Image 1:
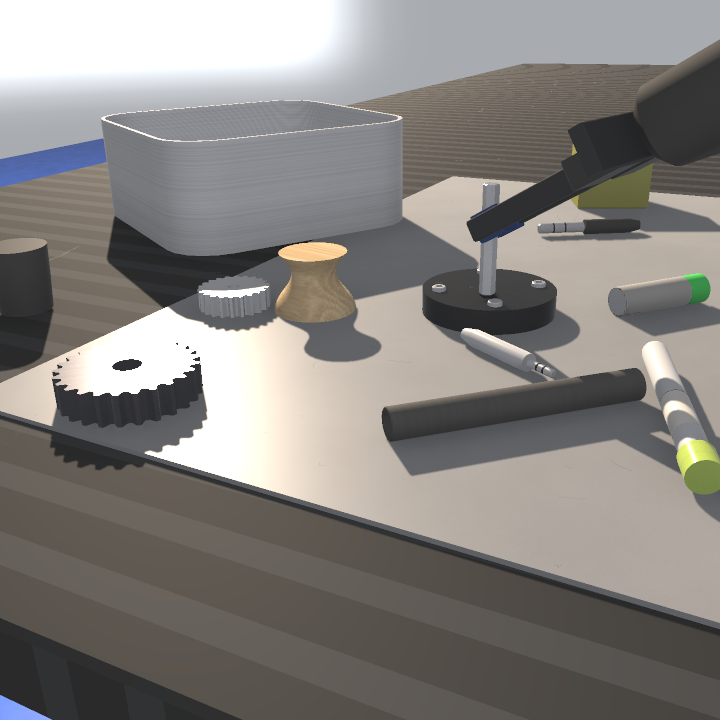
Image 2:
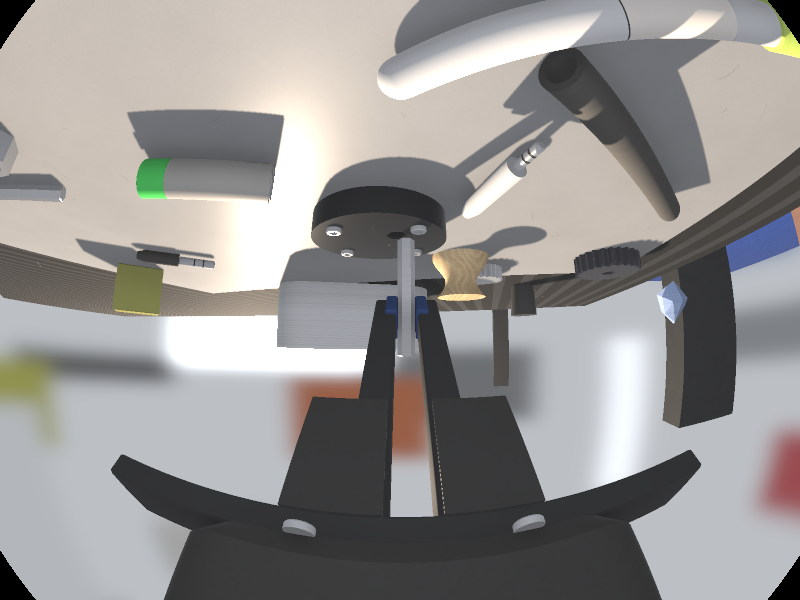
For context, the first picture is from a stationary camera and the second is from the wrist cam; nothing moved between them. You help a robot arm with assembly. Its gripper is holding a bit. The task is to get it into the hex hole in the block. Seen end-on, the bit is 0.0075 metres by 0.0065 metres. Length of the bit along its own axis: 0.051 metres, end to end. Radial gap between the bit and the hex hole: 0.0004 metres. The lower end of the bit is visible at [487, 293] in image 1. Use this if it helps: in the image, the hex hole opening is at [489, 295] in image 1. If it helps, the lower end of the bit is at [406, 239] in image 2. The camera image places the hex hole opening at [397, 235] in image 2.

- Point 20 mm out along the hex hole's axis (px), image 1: [491, 254]
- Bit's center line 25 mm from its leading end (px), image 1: [489, 241]
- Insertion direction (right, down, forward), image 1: [0.02, 0.92, 0.40]
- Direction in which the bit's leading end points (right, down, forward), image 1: [0.02, 0.92, 0.40]
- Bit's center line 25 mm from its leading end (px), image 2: [406, 294]
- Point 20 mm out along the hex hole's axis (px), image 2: [397, 278]
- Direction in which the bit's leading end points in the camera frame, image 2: [0.00, -0.99, 0.14]
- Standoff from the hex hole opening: 2 mm
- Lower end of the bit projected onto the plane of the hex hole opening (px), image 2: [406, 234]
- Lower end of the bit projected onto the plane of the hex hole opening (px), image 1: [486, 298]

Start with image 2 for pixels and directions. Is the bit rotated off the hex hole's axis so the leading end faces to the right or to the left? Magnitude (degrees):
0 degrees

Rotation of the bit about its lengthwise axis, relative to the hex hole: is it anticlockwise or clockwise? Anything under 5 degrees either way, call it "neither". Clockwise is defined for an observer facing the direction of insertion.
neither

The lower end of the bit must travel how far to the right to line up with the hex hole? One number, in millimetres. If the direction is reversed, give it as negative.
-4

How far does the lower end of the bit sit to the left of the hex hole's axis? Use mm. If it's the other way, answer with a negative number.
-4

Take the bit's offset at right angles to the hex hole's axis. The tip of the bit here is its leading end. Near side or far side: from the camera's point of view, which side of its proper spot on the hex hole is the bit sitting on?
Near side

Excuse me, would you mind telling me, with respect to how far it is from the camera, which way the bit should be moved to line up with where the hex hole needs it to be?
Farther from the camera
